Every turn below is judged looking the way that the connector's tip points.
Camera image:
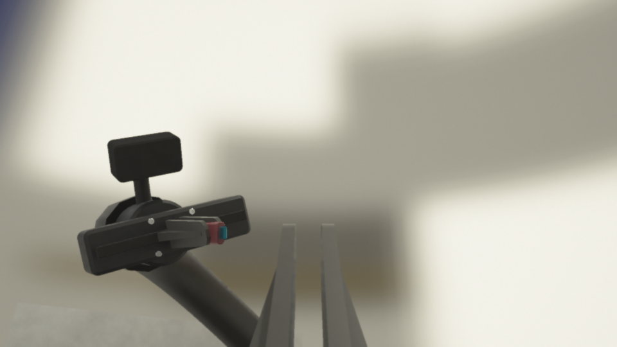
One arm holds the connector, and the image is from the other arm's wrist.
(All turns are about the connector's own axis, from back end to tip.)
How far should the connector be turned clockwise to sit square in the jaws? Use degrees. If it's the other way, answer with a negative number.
15
